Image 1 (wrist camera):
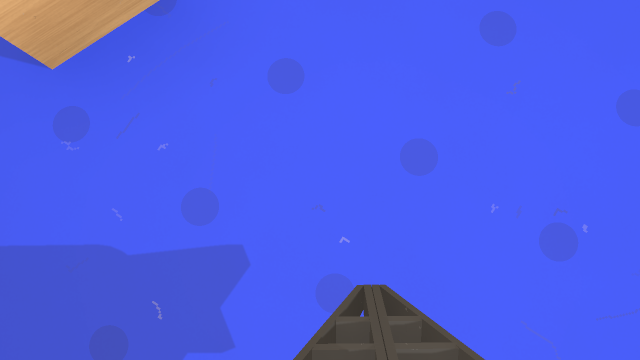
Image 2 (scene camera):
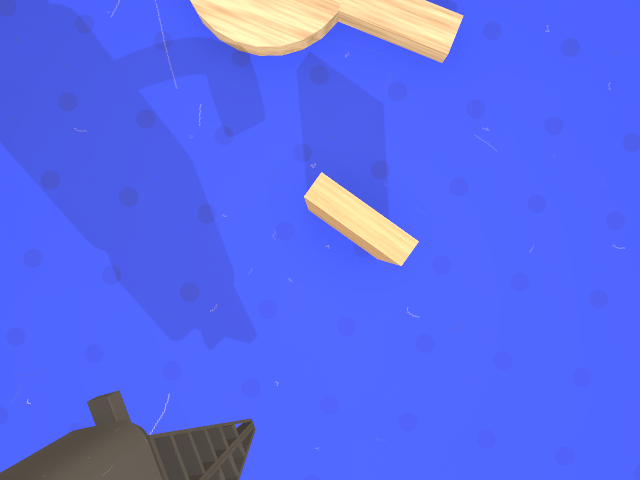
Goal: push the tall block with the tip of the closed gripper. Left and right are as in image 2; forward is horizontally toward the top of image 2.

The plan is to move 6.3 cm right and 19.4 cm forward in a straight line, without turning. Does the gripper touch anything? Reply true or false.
true
